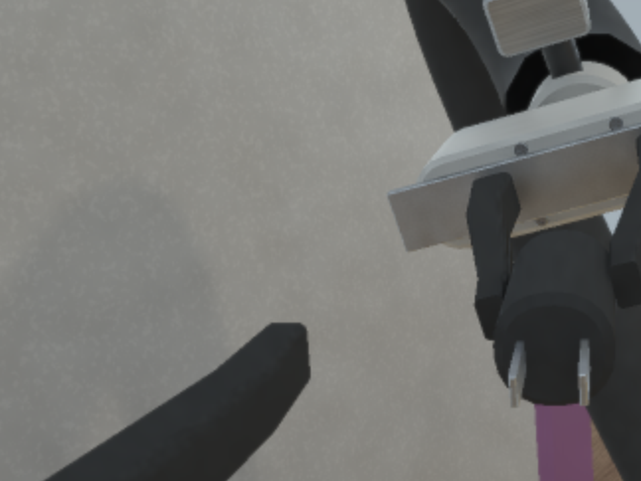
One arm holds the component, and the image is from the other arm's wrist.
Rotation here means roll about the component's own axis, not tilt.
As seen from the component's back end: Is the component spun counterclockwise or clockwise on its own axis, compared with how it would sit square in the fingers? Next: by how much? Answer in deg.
12 deg counterclockwise

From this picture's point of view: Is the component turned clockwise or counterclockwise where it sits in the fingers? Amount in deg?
12 deg clockwise

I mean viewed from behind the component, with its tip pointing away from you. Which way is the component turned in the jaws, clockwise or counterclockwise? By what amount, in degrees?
12 deg counterclockwise

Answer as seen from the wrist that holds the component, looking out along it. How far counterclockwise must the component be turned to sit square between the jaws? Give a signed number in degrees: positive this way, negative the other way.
-12

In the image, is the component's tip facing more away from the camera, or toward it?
Toward
